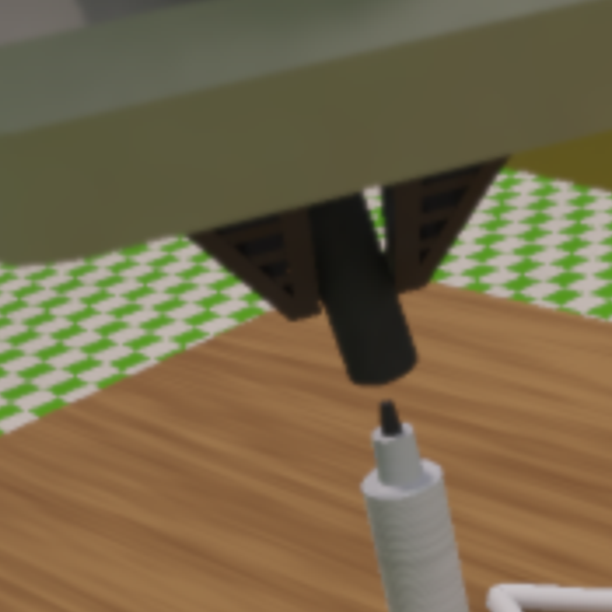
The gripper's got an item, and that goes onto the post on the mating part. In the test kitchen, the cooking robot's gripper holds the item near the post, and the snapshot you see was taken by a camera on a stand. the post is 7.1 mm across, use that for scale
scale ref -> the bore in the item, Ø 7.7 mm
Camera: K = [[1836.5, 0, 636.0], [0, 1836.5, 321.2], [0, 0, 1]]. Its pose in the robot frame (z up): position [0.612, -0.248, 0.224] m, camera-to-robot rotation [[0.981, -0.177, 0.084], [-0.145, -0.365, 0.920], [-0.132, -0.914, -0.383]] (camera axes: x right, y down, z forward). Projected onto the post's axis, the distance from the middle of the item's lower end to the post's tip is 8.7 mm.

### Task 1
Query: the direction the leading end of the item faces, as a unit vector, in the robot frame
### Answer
[0.11, 0.10, -0.99]
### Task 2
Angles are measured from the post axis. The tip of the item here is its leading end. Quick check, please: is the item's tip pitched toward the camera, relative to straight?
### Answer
No
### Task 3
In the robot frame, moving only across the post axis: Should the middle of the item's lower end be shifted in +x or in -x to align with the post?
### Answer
-x
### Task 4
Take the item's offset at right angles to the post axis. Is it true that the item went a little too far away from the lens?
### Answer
No
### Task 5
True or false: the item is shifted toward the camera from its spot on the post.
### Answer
True
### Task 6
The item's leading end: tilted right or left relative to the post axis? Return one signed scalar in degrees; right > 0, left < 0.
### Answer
6.5
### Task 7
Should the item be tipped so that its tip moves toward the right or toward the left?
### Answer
Its tip should move toward the left.
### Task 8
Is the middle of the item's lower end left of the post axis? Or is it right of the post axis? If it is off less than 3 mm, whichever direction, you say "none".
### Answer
none
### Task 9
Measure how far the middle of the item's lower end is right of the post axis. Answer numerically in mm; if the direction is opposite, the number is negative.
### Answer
1
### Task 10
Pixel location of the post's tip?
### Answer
(386, 402)
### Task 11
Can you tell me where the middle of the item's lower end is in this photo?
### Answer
(383, 368)
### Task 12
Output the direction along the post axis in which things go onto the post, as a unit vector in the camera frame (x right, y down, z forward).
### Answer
[0.13, 0.91, 0.38]
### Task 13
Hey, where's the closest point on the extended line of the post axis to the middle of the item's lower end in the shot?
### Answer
(375, 350)
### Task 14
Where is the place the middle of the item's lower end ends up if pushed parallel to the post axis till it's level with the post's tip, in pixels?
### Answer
(394, 421)
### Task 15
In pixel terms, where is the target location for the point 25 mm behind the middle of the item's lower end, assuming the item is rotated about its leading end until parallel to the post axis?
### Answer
(351, 209)
